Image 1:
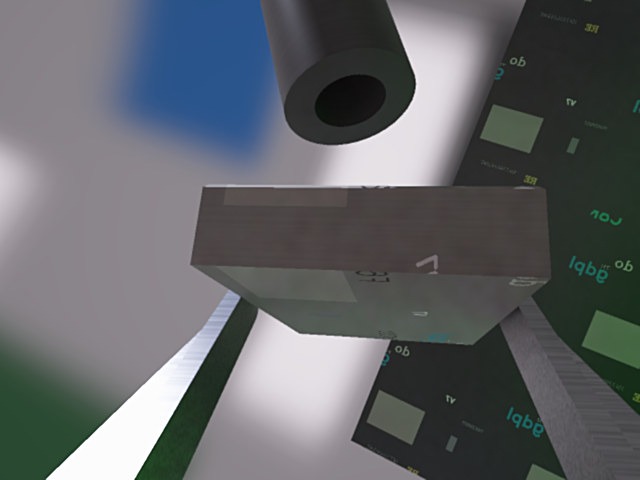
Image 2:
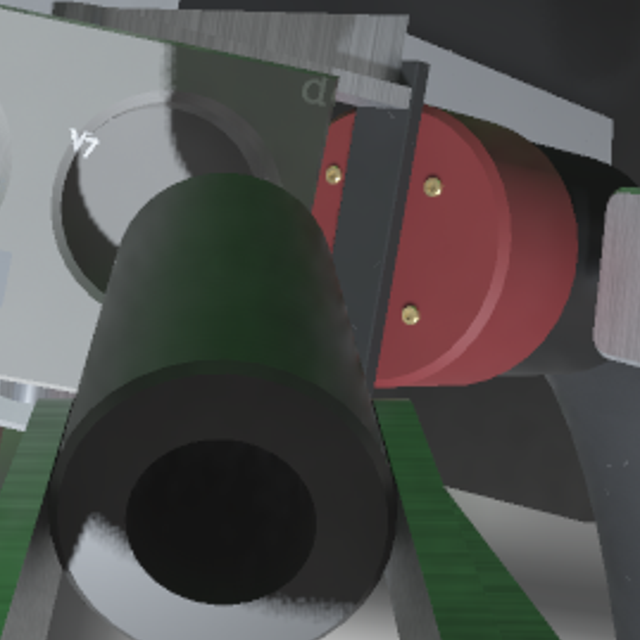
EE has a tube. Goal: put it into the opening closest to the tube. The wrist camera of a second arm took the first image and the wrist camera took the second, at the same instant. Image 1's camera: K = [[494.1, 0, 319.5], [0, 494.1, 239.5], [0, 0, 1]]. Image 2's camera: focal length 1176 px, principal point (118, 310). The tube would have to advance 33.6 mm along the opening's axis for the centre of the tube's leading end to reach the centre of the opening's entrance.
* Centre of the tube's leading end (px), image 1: (350, 102)
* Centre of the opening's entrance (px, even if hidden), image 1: (385, 228)
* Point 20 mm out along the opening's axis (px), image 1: (388, 159)
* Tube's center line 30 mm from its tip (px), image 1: (328, 26)
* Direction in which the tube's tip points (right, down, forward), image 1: [0.20, 0.87, -0.44]
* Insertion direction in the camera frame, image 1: [-0.08, 0.95, -0.30]
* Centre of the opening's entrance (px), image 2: (168, 208)
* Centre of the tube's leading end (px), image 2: (223, 278)
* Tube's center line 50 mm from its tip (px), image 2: (221, 404)
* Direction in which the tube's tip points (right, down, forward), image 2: [0.09, -0.35, 0.93]
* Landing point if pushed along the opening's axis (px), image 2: (192, 268)
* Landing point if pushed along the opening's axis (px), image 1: (342, 218)
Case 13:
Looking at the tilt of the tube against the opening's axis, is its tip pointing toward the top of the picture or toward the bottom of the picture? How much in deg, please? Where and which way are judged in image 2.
Up, 15.5°
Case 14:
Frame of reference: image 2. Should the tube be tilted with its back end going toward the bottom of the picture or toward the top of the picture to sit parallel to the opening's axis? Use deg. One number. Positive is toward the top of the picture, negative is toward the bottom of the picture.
15.5
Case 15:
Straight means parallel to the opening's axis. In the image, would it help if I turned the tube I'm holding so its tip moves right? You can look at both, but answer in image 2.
No
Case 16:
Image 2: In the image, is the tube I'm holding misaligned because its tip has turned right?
Yes
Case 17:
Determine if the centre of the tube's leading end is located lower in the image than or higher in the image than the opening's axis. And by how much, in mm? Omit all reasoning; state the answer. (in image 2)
Lower, 11.7 mm
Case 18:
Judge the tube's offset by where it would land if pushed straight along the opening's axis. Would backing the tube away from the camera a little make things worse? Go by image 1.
No
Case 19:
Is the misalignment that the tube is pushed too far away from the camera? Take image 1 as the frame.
No
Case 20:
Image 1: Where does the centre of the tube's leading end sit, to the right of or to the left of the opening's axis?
Left
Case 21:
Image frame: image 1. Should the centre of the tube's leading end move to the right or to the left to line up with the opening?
Right
